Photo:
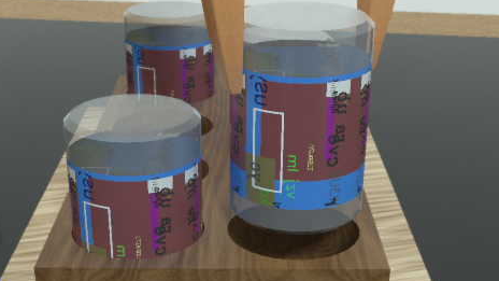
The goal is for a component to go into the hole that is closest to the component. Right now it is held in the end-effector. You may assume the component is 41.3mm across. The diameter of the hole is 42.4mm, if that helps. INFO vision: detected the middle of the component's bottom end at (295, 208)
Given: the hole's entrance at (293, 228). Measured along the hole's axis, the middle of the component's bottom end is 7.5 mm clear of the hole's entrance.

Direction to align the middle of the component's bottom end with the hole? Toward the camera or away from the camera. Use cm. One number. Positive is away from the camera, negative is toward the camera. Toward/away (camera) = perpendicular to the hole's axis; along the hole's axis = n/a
0.04
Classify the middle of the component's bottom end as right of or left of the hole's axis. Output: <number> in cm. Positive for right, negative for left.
0.03
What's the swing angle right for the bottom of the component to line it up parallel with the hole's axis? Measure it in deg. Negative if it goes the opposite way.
0
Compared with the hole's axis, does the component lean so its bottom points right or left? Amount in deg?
0 deg
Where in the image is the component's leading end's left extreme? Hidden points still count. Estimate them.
(236, 206)
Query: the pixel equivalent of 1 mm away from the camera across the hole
1.4
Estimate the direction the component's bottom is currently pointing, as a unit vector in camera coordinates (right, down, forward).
[0.00, 0.89, 0.45]
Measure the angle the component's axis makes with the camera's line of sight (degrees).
65 deg
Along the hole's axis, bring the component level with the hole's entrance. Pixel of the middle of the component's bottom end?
(294, 229)
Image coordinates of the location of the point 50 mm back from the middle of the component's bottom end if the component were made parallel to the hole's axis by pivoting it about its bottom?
(301, 51)
